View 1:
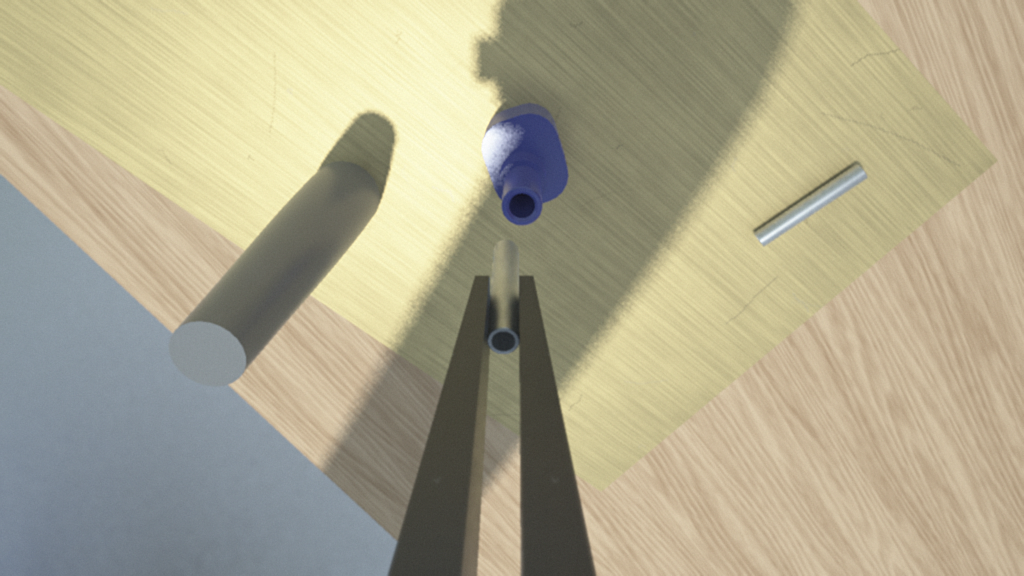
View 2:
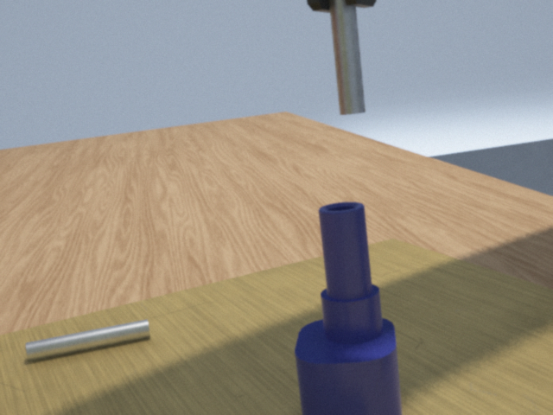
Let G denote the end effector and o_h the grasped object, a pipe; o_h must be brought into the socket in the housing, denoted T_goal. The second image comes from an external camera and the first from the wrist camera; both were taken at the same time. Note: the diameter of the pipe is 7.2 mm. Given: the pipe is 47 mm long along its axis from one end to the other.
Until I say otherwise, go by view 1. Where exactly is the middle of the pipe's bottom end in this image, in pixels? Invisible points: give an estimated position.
[506, 251]

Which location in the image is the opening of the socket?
[521, 206]

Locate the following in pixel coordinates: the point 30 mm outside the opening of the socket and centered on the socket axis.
[521, 241]

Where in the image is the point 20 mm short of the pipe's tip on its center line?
[505, 284]

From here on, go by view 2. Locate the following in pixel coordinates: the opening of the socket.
[341, 206]

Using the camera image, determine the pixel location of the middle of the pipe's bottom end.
[352, 113]

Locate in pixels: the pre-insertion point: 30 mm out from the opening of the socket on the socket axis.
[330, 100]

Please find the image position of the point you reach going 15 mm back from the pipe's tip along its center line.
[347, 59]

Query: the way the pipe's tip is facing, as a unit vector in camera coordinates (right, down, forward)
[0.11, 0.98, 0.15]

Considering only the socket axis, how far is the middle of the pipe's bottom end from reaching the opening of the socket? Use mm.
25.6 mm

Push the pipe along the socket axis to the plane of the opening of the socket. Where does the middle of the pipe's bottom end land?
[361, 202]

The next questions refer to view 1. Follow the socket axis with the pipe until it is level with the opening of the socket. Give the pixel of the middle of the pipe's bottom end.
[508, 220]

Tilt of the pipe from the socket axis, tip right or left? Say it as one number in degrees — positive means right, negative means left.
-1

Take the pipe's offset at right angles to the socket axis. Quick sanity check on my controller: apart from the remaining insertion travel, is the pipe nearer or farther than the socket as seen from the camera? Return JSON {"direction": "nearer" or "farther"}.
{"direction": "farther"}

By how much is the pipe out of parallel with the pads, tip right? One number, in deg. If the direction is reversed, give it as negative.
0

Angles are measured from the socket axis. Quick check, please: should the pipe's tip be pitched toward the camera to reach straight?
No

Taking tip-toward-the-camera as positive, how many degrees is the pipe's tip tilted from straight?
3 degrees
